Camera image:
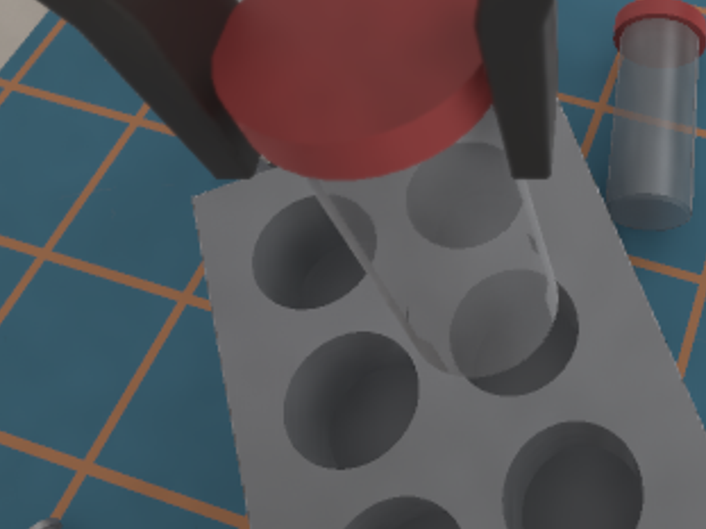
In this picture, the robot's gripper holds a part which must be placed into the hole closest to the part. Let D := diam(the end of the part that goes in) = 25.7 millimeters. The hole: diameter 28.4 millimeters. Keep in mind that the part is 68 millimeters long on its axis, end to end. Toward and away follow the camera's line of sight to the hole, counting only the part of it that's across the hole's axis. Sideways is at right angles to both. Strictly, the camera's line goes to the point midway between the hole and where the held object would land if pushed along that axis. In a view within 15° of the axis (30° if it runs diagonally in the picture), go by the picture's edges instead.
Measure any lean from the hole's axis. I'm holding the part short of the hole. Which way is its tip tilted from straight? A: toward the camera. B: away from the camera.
A
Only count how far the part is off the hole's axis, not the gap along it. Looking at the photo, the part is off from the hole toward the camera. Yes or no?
Yes
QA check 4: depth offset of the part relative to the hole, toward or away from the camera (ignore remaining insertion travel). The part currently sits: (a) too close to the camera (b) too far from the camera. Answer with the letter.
a
